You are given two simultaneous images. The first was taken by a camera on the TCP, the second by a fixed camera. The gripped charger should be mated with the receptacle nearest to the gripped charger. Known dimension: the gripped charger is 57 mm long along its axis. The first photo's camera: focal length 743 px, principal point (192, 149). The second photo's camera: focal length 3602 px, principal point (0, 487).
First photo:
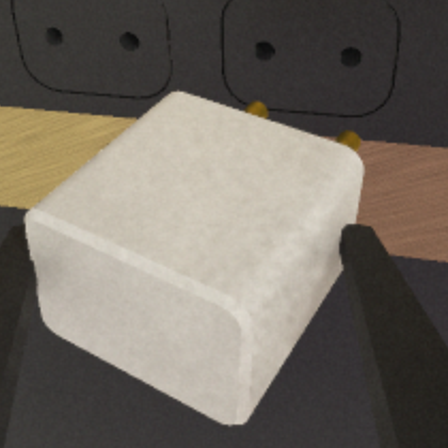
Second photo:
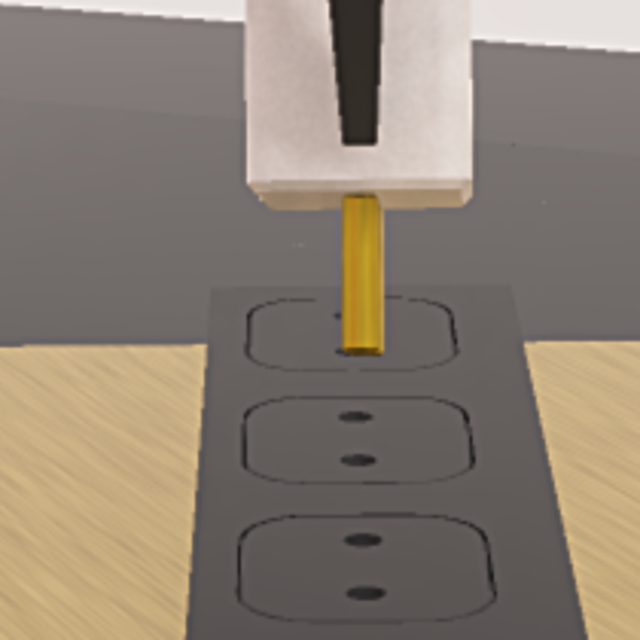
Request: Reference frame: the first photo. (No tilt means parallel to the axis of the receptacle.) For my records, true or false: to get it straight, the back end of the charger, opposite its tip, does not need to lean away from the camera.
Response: True

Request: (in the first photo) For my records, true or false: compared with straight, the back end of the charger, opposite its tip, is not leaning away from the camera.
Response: False

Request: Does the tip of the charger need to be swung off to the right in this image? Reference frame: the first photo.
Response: No.

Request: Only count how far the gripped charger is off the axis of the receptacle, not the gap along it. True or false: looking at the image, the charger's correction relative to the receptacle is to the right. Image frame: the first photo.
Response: False

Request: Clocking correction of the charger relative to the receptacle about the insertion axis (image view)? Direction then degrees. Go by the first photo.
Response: CCW 3 deg

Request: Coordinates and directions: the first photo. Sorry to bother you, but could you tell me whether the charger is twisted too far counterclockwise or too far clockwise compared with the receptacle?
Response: Clockwise

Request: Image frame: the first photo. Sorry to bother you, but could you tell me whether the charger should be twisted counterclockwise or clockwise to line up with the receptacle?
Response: Counterclockwise
